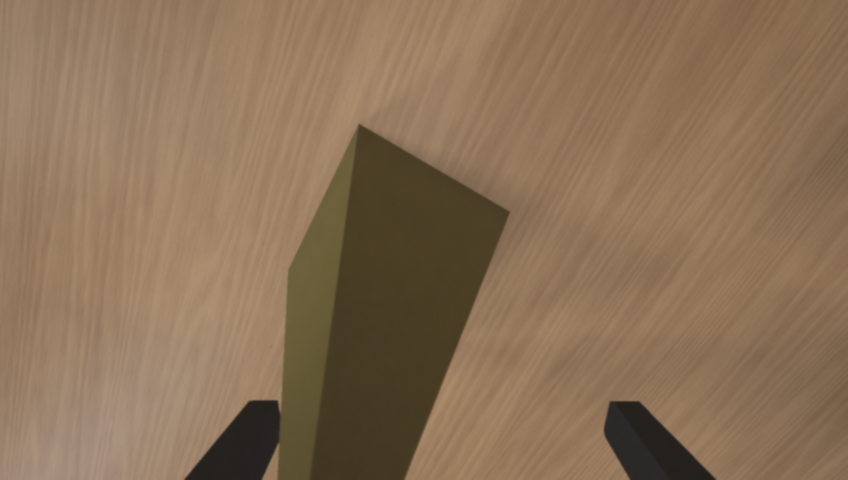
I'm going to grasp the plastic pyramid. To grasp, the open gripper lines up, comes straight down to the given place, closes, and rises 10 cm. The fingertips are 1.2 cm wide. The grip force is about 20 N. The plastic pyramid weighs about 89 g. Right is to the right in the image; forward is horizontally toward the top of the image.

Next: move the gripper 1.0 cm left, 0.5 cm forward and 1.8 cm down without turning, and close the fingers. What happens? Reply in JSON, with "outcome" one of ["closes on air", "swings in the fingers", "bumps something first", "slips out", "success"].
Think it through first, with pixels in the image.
Open fingertips: (267, 353) and (544, 354)
Their height above the table: 2.0 cm
Way in: clear.
The fingers overlap it by 1.7 cm from their tips.
They meet a corner or a slope.
That's too steep for friction to hold.
Answer: {"outcome": "slips out"}

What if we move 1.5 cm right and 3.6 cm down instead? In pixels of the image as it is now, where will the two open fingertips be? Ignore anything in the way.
(361, 334) and (596, 335)
